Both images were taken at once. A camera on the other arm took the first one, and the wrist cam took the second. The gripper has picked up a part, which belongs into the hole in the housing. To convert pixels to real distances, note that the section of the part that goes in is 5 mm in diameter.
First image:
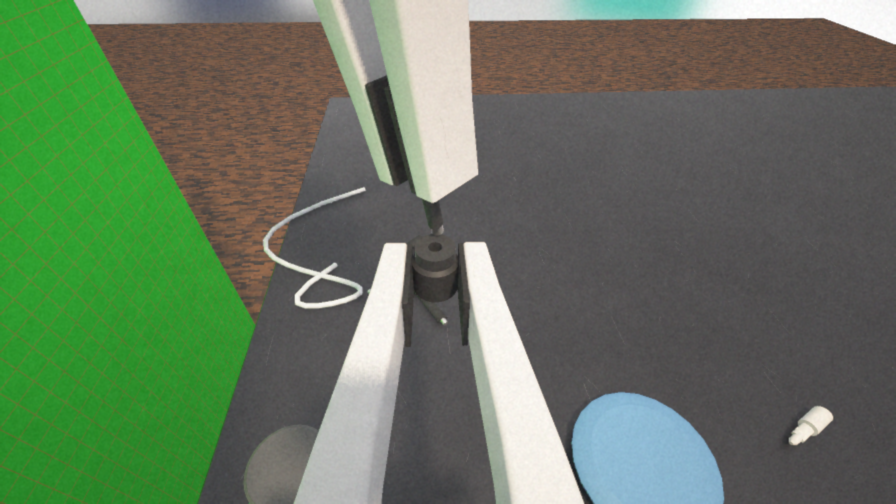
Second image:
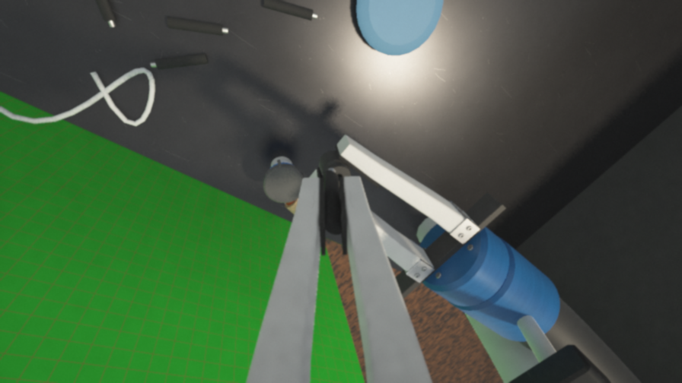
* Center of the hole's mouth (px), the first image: (435, 247)
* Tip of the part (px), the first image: (437, 232)
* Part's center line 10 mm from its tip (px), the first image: (433, 211)
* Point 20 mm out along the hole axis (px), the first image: (434, 206)
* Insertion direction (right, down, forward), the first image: [-0.01, 0.73, 0.68]
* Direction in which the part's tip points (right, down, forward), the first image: [0.17, 0.77, 0.62]
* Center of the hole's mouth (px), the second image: (338, 177)
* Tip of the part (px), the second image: (331, 171)
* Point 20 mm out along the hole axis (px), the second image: (345, 193)
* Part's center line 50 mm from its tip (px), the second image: (333, 224)
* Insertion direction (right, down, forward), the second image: [-0.22, -0.51, 0.83]
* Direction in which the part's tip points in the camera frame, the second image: [-0.04, -0.60, 0.80]
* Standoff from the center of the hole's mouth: 1 mm
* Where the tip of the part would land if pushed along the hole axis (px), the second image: (330, 170)
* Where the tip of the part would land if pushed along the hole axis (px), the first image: (437, 234)
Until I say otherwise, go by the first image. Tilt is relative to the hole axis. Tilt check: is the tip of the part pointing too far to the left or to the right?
right
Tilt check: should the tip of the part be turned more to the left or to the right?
left
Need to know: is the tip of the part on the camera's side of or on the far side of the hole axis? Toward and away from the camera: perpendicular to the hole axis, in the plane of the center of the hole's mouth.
Far side
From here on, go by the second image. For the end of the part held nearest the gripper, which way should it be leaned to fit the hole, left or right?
right
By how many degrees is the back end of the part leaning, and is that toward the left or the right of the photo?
11°, toward the left.
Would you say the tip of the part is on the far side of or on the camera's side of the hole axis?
Camera's side
